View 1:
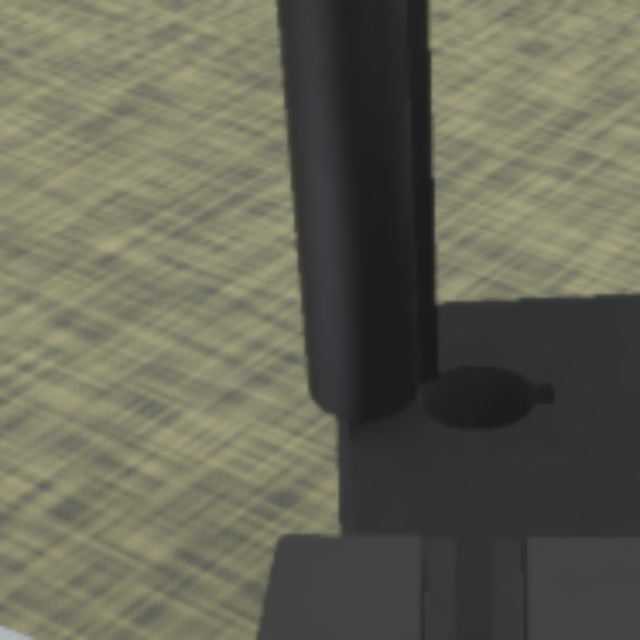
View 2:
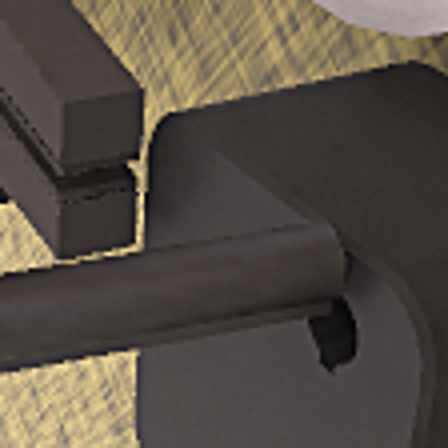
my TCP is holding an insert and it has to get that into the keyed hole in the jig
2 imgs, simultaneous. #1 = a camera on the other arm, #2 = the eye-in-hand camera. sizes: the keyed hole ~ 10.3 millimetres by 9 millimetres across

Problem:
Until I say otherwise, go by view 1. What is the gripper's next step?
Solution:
Swing the insert's rear end 8 degrees away from the camera, pivoting on its tip. Turn it 12 degrees clockwise, as seen from its rear end. Move the insert 8.6 mm right. Then guide it straight in.
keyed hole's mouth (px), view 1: [477, 397]
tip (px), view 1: [364, 389]
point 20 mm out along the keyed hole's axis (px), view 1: [473, 158]
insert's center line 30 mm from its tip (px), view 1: [343, 44]
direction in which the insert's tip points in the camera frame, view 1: [0.00, 0.69, 0.73]
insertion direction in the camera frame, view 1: [0.01, 0.78, 0.62]
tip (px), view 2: [331, 260]
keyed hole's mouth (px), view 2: [332, 325]
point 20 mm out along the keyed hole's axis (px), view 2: [172, 373]
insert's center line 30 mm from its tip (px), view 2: [59, 307]
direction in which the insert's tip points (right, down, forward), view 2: [0.95, -0.15, 0.26]
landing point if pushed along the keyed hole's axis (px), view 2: [340, 257]
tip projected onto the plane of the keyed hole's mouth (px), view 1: [365, 402]
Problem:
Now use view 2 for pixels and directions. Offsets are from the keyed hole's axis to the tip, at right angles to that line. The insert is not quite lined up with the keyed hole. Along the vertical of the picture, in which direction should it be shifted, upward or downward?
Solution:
Downward
